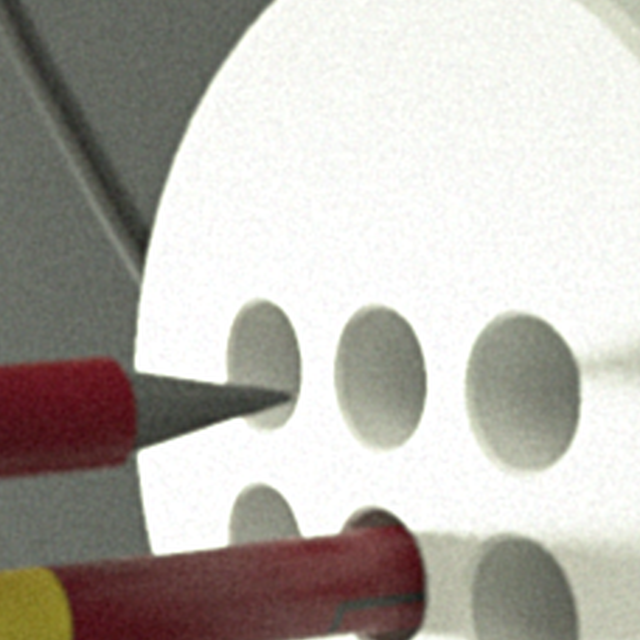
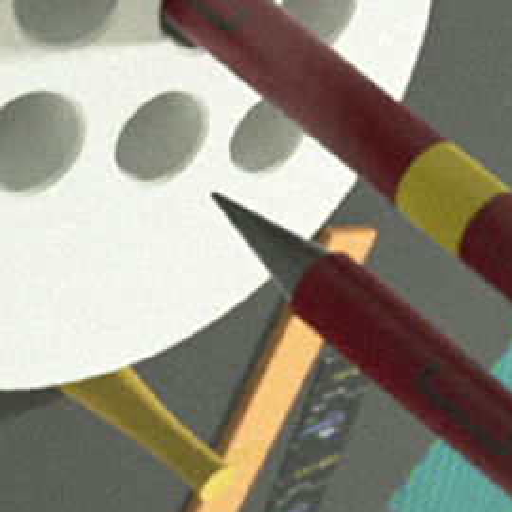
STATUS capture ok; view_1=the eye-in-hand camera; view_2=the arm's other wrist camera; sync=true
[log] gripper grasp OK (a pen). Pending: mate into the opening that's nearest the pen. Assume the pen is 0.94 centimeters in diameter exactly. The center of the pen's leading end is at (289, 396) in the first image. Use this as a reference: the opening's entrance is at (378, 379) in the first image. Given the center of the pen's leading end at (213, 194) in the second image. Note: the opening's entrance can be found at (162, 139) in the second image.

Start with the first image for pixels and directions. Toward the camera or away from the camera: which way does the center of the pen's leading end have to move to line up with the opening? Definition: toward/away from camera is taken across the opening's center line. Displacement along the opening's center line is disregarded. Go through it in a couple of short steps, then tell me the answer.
The first image: leading end at (289, 396), opening at (378, 379)
The second image: leading end at (213, 194), opening at (162, 139)
Let g be the gap along the axis, d the offset away from the first image's camera, and s the offset downward in the first image
s ≈ 0.9 mm
In the first image it looks 7.3 mm out along the axis: 0.8 g + 0.59 d = 7.3
In the second image it looks 1.1 mm across the axis (down is positive): -0.63 d - 0.78 s = 1.1
Solving: g = 11.2 mm, d = -2.9 mm
=> Away
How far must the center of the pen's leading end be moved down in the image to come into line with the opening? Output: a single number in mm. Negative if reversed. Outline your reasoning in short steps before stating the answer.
Leading end at (289, 396), opening at (378, 379)
Gap along the axis ≈ 11.1 mm
Pushed straight in, it lands at (398, 387)
Its miss has a component of 9.9 px down in the image
Scale that way ≈ 11.45 px/mm
Offset = 9.9 / 11.45 = 0.9 mm
=> -0.9
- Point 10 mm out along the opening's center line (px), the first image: (281, 387)
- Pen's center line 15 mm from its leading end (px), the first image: (133, 411)
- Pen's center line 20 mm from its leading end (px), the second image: (338, 299)
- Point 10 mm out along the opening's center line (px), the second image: (223, 190)
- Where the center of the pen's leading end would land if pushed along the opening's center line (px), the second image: (145, 137)
